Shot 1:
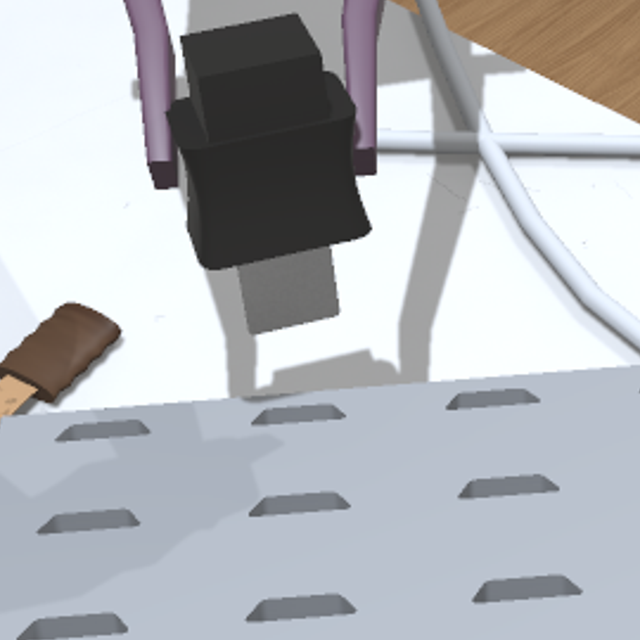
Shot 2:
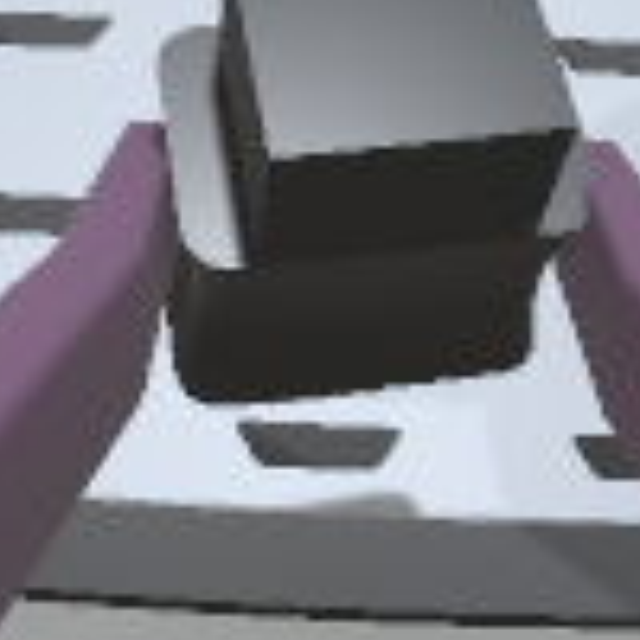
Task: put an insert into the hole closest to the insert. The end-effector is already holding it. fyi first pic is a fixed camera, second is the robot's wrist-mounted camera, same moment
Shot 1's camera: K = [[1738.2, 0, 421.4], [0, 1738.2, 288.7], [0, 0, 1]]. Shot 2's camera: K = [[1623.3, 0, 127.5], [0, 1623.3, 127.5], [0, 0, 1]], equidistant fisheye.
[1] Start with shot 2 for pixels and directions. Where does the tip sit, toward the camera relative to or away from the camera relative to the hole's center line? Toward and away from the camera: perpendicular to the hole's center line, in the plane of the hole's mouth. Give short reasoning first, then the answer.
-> Shot 2: tip at (321, 378), hole at (318, 446)
Shot 1: tip at (292, 320), hole at (298, 414)
Let g be the gap along the axis, d the offset away from shot 2's camera, and s the offset to the right in shot 2
s ≈ -0.7 mm
In shot 2 it looks 6.8 mm out along the axis: 0.4 g + 0.92 d = 6.8
In shot 1 it looks 17.9 mm out along the axis: 0.82 g - 0.57 d + 0.08 s = 17.9
Solving: g = 20.8 mm, d = -1.6 mm
Answer: Toward
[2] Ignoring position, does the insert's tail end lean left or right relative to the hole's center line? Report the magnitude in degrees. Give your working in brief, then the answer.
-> Tip at (321, 378)
50 mm back along its center line: (385, 83)
If it were straight, that would be at (356, 81)
The difference has a component of 29.8 px right
At about 13.64 px/mm, that's 29.8 / 13.64 = 2.2 mm
Its tail end leans asin(2.2 / 50) = 3° that way, so its tip points left
Answer: Right, 3 degrees
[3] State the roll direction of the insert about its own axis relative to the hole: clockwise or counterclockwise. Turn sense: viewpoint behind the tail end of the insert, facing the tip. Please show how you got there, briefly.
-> Across its tip, its midline runs from (240, 387) to (400, 368)
Matched to the hole, that would run from (239, 372) to (401, 383)
So it's rolled about 12° counterclockwise
Answer: Counterclockwise
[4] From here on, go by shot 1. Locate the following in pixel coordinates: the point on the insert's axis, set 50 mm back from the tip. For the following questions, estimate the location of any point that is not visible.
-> (254, 80)
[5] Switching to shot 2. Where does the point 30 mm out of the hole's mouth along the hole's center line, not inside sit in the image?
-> (335, 322)
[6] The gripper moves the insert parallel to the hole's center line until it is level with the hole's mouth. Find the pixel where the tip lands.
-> (310, 458)
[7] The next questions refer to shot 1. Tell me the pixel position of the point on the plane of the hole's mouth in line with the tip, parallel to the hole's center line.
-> (302, 409)
